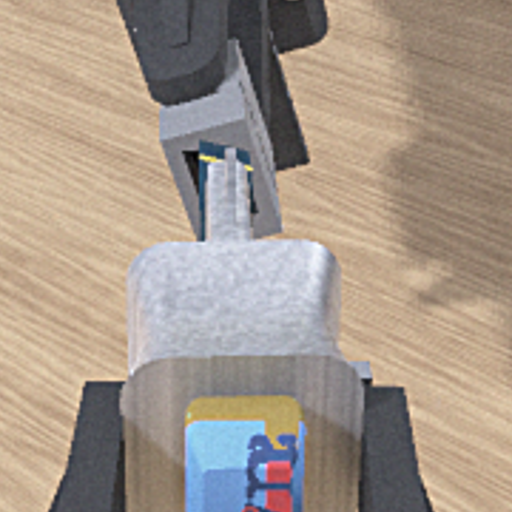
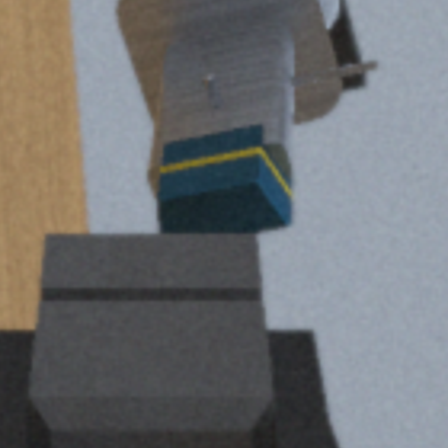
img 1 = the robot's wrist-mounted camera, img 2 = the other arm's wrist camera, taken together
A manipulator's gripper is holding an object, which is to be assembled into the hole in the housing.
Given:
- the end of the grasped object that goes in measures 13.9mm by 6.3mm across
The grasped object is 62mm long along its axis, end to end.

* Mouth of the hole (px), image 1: (222, 187)
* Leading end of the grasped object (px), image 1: (224, 184)
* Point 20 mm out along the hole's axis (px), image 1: (229, 279)
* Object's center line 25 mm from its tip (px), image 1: (231, 294)
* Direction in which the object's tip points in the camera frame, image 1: [-0.05, -0.42, 0.90]
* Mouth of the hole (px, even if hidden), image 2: (151, 285)
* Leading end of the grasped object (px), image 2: (216, 215)
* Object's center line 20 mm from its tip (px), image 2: (225, 107)
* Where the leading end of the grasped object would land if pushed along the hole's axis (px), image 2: (219, 271)
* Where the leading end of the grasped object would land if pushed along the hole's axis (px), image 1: (221, 147)
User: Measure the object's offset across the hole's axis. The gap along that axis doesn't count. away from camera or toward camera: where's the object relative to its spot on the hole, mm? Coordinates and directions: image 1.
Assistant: toward camera, 7 mm
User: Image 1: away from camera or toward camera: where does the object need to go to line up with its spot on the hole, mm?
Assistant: away from camera, 7 mm
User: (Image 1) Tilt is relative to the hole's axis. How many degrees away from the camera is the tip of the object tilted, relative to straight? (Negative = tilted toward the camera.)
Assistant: 5°
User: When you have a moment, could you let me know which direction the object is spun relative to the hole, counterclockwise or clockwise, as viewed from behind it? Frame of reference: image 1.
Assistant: Clockwise
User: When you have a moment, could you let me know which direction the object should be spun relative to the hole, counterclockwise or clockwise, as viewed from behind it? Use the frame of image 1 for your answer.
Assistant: Counterclockwise
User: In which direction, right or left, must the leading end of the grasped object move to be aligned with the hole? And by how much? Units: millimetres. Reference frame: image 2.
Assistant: 6 mm left
